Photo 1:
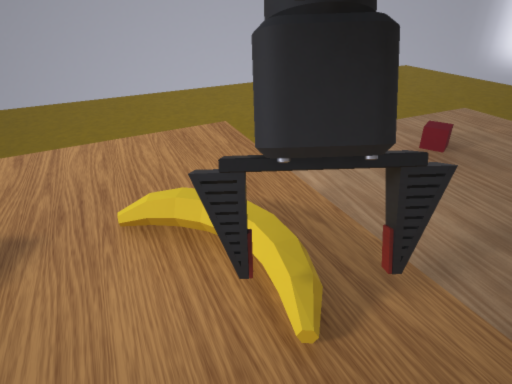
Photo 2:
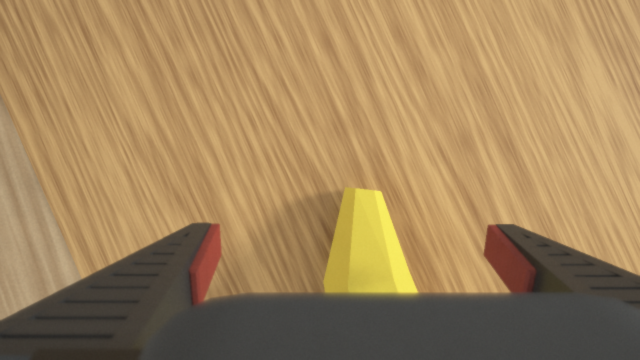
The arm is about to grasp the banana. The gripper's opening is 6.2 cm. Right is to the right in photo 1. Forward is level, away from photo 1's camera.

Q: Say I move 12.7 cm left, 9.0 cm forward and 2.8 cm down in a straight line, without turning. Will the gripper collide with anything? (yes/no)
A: yes
